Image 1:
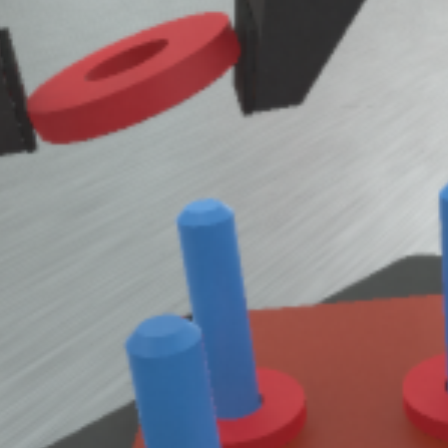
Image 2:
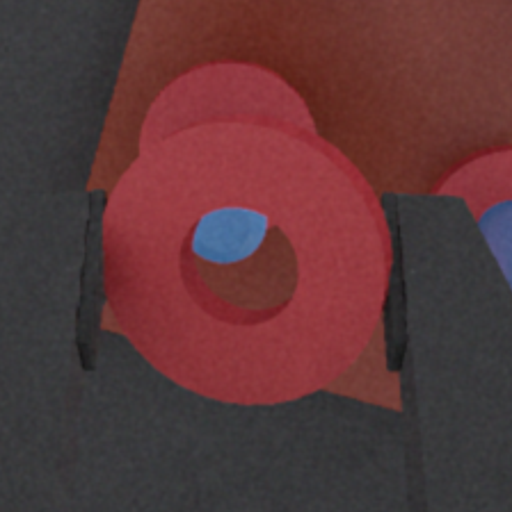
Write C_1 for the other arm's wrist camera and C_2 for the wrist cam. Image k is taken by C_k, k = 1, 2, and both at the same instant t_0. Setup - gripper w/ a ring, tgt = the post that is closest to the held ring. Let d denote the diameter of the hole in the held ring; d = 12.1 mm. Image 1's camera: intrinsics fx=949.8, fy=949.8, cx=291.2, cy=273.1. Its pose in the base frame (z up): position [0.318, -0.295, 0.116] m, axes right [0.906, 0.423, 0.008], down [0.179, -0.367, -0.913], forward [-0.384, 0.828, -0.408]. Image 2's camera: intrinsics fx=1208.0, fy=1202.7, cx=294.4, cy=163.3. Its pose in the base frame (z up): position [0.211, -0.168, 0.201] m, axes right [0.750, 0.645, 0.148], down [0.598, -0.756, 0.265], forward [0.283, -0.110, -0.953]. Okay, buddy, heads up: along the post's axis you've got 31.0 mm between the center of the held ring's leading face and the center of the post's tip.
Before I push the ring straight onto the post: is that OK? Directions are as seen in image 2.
Not yet. Tilt the ring's rear end 15° right, pivoting on its leading end. Shift the ring 3.1 mm left and 6.6 mm to the far side. Then slide it straight on.
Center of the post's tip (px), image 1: (161, 325)
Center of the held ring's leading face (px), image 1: (140, 91)
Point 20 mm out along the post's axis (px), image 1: (135, 188)
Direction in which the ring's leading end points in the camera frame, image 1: [0.36, 0.82, 0.45]
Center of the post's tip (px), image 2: (223, 227)
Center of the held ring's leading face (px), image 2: (250, 253)
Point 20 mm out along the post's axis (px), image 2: (220, 278)
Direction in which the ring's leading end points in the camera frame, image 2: [0.23, -0.24, 0.94]
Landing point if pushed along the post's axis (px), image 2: (249, 177)
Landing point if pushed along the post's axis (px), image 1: (177, 302)
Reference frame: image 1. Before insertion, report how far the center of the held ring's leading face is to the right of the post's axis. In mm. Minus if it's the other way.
2.9
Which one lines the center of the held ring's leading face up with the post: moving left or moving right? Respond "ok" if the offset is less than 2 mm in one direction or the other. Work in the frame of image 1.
Left
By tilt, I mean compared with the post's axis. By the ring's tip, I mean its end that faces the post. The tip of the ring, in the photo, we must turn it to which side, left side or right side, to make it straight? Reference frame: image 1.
left
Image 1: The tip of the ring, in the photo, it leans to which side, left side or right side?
right
